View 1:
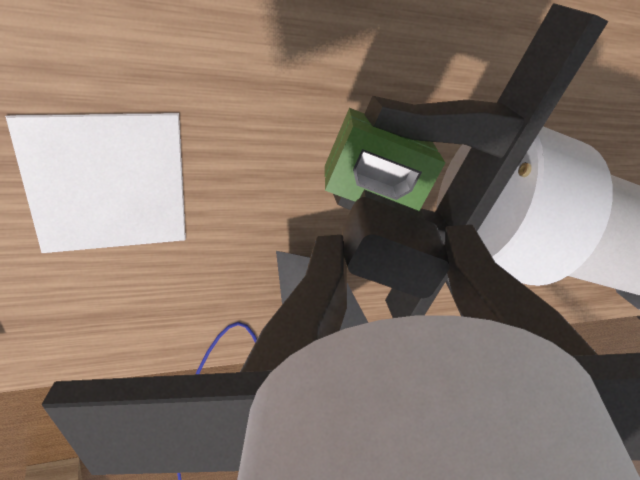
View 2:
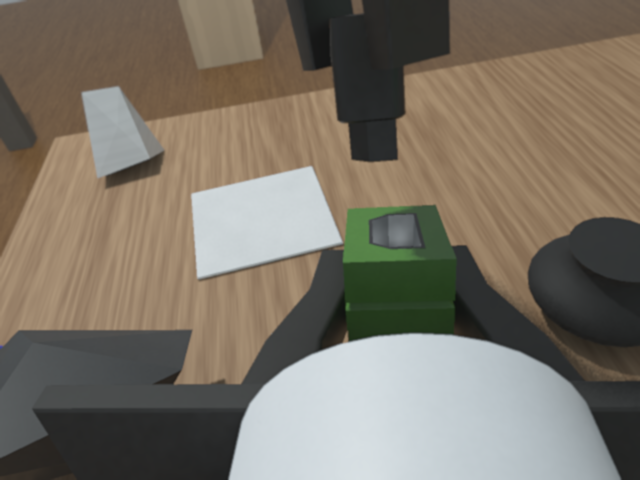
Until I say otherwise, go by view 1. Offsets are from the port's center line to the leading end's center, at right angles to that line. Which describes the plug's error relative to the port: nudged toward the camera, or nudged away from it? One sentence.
It's nudged away from the camera.

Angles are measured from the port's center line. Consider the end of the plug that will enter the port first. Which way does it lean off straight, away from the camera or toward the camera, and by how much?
Toward the camera, 2°

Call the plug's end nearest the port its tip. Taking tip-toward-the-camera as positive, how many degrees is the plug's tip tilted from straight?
2 degrees

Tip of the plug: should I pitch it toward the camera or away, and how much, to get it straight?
Away, 2°

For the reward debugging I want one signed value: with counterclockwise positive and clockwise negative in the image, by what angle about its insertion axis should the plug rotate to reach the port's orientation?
2°

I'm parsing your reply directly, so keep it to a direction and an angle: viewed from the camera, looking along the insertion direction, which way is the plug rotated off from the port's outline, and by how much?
clockwise 2°

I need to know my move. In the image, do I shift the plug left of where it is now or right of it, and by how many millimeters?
Right of it, 2.6 mm

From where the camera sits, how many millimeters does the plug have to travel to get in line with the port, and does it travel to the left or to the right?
2.6 mm, to the right
